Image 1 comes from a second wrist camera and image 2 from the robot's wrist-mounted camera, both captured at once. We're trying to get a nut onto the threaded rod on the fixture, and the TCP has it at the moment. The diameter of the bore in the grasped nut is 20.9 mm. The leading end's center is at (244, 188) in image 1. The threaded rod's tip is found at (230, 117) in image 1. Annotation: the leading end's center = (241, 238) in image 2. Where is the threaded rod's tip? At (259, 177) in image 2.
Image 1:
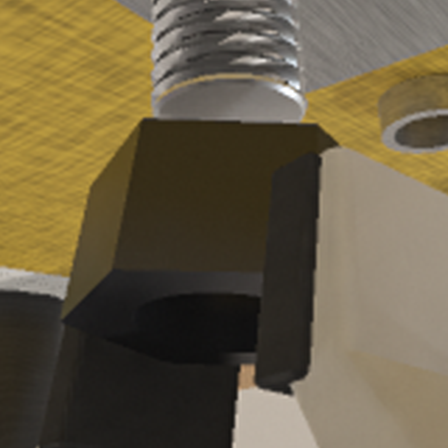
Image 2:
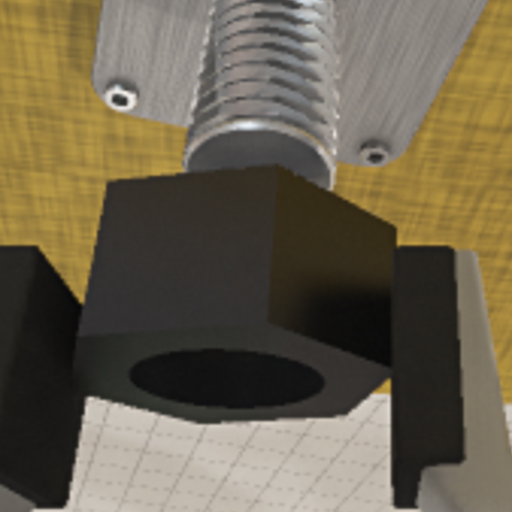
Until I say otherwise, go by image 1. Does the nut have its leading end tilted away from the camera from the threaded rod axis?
Yes

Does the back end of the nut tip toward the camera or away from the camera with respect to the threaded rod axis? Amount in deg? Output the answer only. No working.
Toward, 6°

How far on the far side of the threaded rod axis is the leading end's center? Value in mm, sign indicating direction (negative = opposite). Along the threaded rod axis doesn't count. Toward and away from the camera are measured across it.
-0.4

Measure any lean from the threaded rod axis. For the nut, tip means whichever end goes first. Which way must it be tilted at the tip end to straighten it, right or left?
left

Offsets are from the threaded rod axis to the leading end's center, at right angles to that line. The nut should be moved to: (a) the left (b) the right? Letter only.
a

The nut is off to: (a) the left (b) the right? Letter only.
b
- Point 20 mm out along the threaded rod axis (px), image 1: (237, 270)
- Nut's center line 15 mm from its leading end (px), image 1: (231, 308)
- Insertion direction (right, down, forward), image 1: [-0.12, -0.90, 0.43]
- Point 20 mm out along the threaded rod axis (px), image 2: (242, 316)
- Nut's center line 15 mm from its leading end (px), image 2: (229, 363)
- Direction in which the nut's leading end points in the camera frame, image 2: [0.00, -0.84, 0.54]
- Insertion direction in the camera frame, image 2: [0.00, -0.73, 0.68]
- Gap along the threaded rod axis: 10.0 mm
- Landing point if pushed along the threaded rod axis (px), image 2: (249, 173)
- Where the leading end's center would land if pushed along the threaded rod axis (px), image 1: (241, 115)

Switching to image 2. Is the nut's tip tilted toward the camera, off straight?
Yes.
